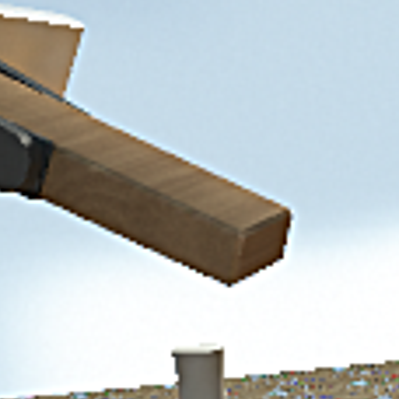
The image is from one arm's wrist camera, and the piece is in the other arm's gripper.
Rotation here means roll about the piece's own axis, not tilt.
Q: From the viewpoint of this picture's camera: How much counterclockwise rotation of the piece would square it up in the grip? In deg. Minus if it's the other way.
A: -14

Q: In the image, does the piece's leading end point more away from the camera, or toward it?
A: toward
